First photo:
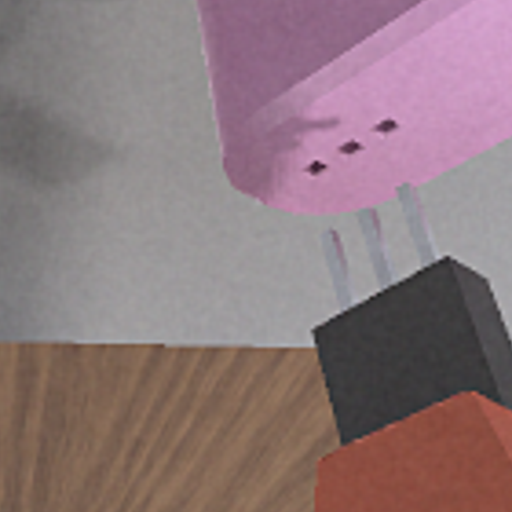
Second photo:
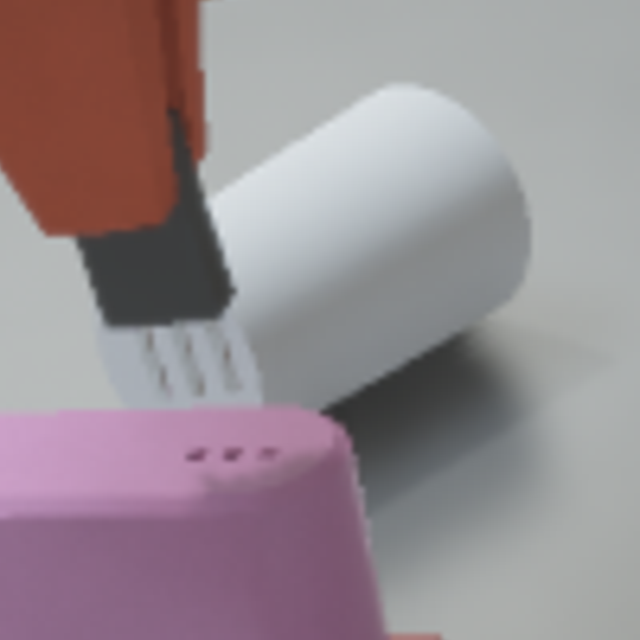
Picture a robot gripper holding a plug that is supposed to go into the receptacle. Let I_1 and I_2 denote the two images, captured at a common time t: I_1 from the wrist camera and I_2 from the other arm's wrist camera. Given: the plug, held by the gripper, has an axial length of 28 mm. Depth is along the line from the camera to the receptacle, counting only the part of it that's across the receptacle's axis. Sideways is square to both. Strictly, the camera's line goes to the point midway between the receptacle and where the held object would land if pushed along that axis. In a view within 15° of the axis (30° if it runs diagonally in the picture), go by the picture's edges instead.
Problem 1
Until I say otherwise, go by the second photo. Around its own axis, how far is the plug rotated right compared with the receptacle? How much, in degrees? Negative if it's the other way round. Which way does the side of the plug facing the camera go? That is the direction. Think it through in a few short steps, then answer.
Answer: Across its tip, its midline runs from (159, 397) to (239, 390)
Matched to the receptacle, that would run from (159, 398) to (239, 389)
So it's rolled about 2° left
Answer: -2
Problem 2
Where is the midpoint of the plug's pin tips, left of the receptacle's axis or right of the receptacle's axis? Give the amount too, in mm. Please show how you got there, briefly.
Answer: Tip at (199, 393), receptacle at (231, 454)
Gap along the axis ≈ 7.4 mm
Pushed straight in, it lands at (214, 463)
Its miss has a component of 19.1 px left
Scale that way ≈ 10.79 px/mm
Offset = 19.1 / 10.79 = 1.8 mm
Answer: 1.8 mm left
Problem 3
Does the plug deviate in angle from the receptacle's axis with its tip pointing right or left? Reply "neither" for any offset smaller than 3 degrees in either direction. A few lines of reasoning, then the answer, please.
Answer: Tip at (199, 393)
10 mm back along its center line: (167, 299)
If it were straight, that would be at (177, 296)
The difference has a component of 11.0 px left
At about 11.1 px/mm, that's 11.0 / 11.1 = 1.0 mm
Its tail end leans asin(1.0 / 10) = 6° that way, so its tip points right
Answer: right
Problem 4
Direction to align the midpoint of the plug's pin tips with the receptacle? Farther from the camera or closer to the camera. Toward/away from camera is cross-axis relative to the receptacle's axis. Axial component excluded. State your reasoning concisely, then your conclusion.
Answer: The second photo: tip at (199, 393), receptacle at (231, 454)
The first photo: tip at (366, 211), receptacle at (349, 149)
Let g be the gap along the axis, d the offset away from the second photo's camera, and s the offset to the right in the second photo
s ≈ -1.8 mm
In the second photo it looks 6.0 mm out along the axis: 0.89 g + 0.46 d = 6.0
In the first photo it looks 0.1 mm across the axis (right is positive): 0.81 d - 0.59 s = 0.1
Solving: g = 7.4 mm, d = -1.2 mm
Answer: farther
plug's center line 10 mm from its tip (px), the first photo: (400, 319)
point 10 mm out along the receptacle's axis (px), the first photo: (375, 253)
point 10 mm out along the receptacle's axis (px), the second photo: (211, 359)
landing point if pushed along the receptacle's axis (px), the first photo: (347, 135)
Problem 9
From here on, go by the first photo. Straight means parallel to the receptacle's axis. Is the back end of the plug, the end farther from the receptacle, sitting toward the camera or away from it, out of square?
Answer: Toward the camera
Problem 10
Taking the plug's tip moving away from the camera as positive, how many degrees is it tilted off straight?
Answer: 5°
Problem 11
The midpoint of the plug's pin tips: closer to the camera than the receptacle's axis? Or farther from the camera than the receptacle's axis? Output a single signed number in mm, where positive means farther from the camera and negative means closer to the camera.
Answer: -2.1
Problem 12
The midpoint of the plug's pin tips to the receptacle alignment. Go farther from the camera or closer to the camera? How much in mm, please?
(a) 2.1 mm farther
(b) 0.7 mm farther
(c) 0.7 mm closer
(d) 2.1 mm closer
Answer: a
